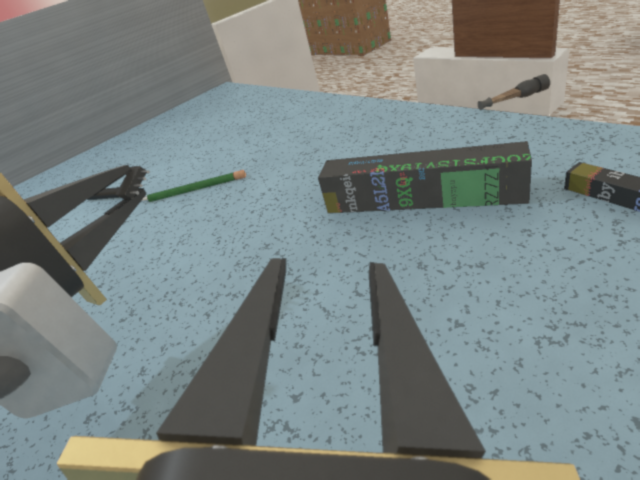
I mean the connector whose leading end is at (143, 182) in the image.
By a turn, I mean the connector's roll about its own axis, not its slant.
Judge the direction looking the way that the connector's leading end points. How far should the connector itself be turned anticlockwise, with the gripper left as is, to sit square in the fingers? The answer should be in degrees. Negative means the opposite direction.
26
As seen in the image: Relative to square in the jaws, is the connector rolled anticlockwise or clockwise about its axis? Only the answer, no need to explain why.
anticlockwise
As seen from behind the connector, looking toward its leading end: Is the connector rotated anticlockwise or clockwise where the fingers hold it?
clockwise
